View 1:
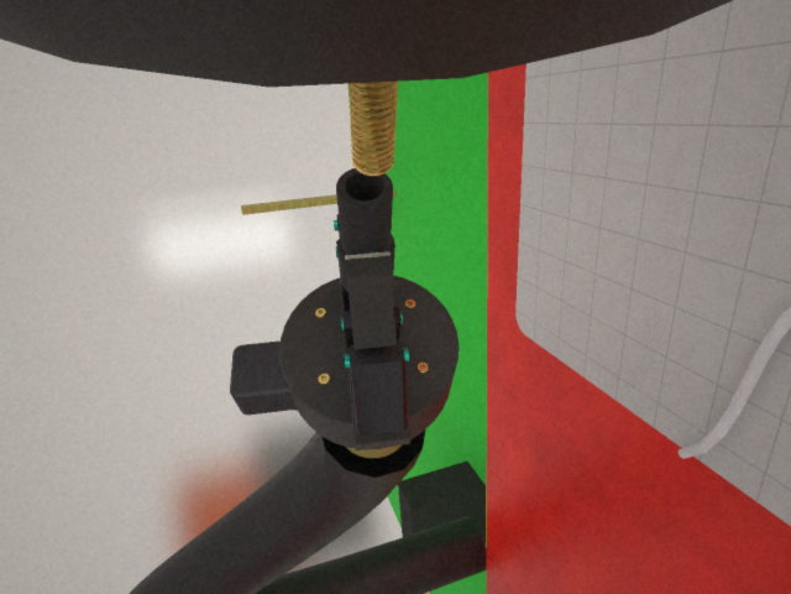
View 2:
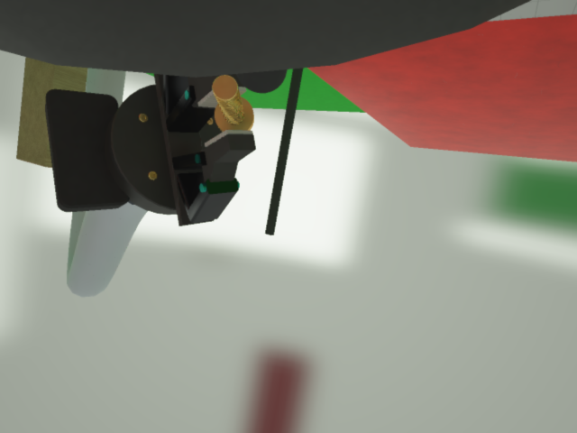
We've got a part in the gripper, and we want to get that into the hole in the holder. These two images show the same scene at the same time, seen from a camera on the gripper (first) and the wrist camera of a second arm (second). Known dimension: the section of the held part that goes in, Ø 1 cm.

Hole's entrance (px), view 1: [364, 186]
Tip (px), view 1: [373, 162]
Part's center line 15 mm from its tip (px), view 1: [373, 105]
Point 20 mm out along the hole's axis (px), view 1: [362, 128]
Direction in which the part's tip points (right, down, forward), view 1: [-0.04, 0.55, 0.83]
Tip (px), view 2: [225, 87]
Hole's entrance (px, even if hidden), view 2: [261, 68]
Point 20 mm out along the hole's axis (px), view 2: [259, 91]
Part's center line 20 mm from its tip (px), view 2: [230, 104]
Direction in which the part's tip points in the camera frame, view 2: [0.07, 0.02, -1.00]
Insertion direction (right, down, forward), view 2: [0.11, 0.00, -0.99]
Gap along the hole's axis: 21 mm
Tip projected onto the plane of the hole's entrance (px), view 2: [219, 62]
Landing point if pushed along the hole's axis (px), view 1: [373, 220]
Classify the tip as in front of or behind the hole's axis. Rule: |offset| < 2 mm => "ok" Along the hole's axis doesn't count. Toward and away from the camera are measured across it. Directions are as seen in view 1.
In front
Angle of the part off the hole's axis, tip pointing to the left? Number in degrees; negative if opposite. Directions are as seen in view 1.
1
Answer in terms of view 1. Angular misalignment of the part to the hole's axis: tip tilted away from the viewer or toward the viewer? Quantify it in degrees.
3° toward
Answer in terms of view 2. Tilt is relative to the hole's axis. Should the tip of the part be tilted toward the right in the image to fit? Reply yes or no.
yes
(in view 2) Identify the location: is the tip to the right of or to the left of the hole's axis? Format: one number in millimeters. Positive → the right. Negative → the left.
-13
